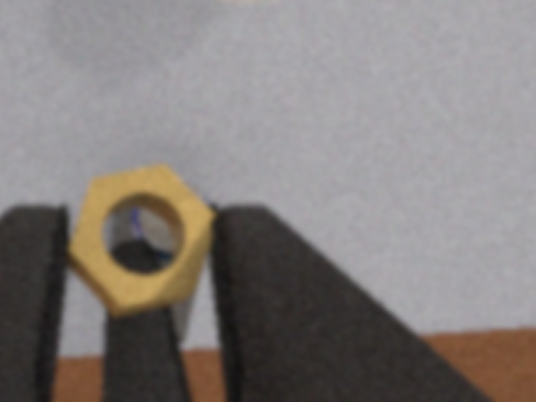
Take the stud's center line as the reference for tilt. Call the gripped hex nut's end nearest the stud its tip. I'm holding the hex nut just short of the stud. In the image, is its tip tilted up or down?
Down
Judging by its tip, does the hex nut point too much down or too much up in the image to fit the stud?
down
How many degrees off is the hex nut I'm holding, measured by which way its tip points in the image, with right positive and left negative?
-10°
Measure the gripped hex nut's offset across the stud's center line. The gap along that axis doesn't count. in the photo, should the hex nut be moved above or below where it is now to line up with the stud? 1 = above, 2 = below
1
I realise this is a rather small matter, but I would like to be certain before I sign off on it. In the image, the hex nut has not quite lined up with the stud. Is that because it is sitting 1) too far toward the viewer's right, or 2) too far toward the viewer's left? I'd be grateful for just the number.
2
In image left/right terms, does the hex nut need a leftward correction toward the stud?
No
